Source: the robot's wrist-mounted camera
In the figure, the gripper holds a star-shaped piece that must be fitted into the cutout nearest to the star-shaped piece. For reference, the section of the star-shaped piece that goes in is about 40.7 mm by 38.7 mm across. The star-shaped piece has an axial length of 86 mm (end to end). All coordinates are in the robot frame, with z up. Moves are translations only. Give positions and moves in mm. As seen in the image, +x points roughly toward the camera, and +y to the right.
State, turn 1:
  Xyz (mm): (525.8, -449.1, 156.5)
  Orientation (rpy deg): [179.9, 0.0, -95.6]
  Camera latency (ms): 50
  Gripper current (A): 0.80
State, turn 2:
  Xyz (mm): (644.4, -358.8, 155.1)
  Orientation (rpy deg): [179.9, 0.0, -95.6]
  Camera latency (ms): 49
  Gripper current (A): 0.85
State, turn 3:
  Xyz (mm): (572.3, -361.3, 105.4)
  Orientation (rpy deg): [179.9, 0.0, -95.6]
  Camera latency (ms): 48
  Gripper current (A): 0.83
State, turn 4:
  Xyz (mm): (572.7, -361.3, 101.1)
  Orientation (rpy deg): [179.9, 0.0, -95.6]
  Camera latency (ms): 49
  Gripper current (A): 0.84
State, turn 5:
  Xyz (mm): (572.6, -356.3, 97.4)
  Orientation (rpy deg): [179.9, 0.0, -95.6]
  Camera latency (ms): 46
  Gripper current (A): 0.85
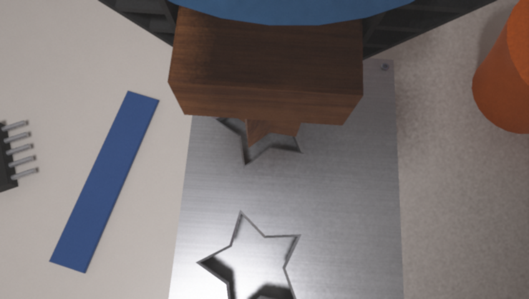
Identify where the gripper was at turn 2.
(644.4, -358.8, 155.1)
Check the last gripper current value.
0.85 A
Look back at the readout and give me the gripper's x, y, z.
(572.6, -356.3, 97.4)
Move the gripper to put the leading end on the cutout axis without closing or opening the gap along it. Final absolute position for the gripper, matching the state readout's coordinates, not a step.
(574.4, -356.5, 97.4)
